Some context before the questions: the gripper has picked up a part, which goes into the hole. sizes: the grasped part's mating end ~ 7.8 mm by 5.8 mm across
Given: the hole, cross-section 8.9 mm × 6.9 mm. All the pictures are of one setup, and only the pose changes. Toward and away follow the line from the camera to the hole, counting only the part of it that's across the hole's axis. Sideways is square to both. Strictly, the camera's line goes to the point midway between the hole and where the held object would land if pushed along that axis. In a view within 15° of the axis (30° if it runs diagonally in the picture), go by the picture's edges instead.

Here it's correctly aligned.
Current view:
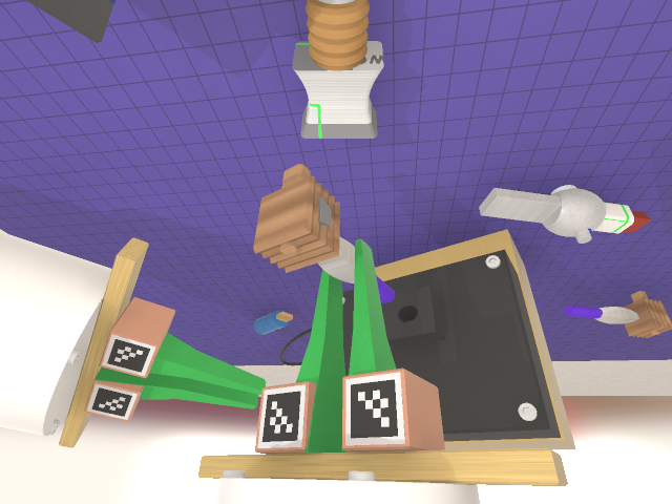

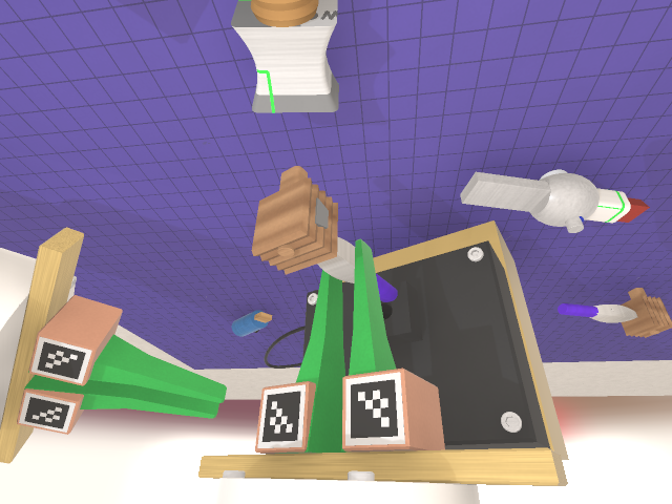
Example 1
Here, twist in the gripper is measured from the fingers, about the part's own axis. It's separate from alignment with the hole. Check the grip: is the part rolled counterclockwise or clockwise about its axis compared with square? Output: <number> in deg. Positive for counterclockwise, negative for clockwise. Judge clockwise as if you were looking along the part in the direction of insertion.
0.0
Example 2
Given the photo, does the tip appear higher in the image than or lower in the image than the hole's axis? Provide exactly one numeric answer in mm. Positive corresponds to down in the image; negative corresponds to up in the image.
-6.9
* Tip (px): (389, 295)
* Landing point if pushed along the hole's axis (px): (389, 295)
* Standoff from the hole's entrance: 0.3 mm

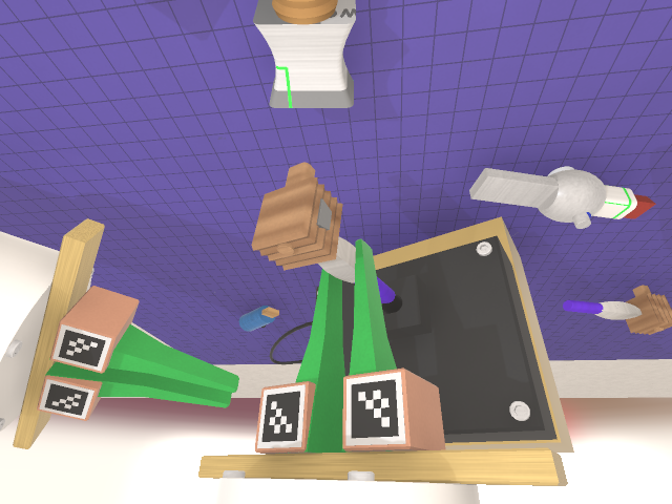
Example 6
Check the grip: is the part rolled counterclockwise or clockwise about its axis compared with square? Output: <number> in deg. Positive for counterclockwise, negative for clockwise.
-5.9
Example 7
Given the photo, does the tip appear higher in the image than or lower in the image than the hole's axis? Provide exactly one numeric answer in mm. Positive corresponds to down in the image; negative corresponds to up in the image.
-1.1
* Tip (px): (386, 296)
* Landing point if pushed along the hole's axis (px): (390, 300)
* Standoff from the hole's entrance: 3.9 mm

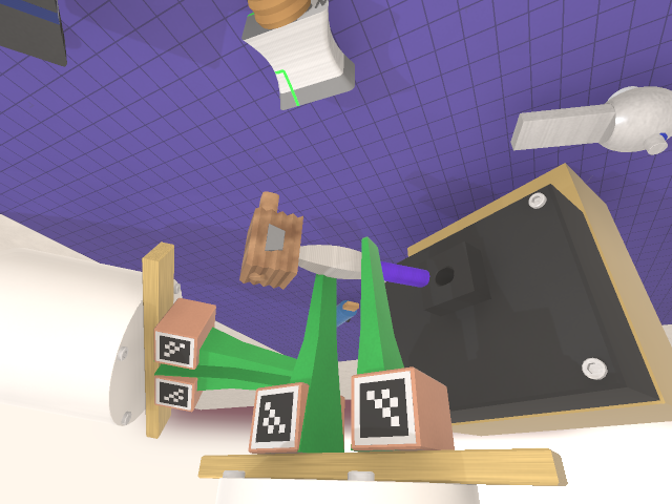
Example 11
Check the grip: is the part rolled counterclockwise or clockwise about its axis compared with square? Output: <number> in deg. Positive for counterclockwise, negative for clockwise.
-9.3
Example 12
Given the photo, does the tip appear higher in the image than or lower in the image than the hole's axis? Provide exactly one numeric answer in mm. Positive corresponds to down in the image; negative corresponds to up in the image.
4.1
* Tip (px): (424, 278)
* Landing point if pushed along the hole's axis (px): (446, 289)
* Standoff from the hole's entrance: 12.9 mm

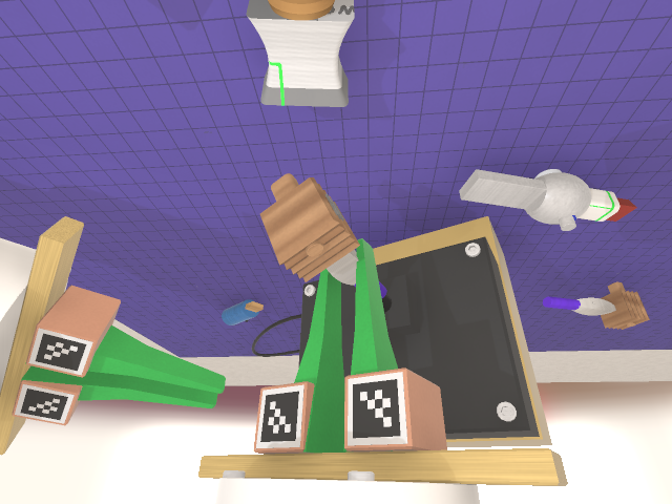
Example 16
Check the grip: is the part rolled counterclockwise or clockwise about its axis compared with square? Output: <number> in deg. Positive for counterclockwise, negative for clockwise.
23.5
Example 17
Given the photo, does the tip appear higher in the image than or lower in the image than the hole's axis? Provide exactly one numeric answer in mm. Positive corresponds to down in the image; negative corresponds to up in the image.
-2.7
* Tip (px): (378, 293)
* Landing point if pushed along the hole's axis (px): (379, 294)
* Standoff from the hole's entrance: 0.9 mm

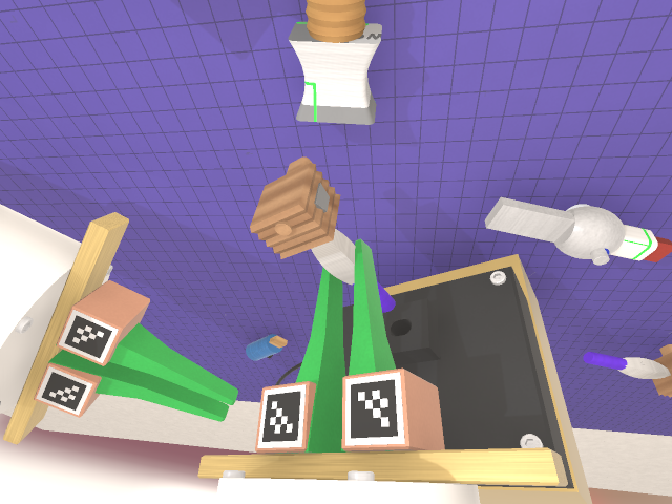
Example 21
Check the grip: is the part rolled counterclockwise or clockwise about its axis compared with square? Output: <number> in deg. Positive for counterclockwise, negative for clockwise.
0.0
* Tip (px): (386, 305)
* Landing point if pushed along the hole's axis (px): (397, 317)
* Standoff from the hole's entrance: 9.4 mm
